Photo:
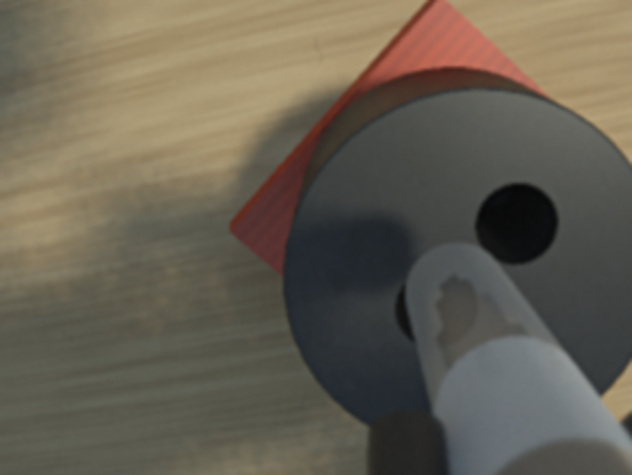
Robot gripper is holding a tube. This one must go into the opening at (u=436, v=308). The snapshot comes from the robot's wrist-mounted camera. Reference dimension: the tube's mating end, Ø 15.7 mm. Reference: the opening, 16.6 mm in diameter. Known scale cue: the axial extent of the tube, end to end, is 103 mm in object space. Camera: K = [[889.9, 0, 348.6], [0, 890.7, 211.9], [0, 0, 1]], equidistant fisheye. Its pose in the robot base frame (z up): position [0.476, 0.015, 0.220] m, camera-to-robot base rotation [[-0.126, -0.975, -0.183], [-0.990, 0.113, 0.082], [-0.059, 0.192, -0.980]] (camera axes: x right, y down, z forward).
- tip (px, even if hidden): (455, 290)
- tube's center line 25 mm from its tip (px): (477, 336)
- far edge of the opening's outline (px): (447, 345)
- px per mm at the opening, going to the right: 5.1
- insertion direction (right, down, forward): [0.00, -0.24, 0.97]
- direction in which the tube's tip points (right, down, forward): [0.00, -0.15, 0.99]
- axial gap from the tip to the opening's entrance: 33 mm
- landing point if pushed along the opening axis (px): (436, 235)
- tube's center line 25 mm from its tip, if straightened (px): (476, 352)

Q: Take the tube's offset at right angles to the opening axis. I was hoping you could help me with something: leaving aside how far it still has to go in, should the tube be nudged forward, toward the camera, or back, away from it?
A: back

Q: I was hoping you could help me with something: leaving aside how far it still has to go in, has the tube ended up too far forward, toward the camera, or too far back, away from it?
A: forward

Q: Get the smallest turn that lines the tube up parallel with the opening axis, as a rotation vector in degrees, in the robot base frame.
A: [-1, -5, 0]

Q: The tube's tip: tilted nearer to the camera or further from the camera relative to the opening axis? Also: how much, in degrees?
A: 4.8° further

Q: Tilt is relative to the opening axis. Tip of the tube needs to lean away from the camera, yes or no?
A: No

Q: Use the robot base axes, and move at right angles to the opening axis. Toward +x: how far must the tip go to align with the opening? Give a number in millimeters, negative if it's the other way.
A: -15

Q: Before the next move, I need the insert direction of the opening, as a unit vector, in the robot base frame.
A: [0.06, 0.05, -1.00]

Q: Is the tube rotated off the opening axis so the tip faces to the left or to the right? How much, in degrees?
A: 1.6° left

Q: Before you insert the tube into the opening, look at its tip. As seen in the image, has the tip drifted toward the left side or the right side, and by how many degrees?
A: The left side, 1.6 degrees

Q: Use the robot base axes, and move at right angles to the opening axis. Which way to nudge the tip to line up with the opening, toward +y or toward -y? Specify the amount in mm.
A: 1 mm +y
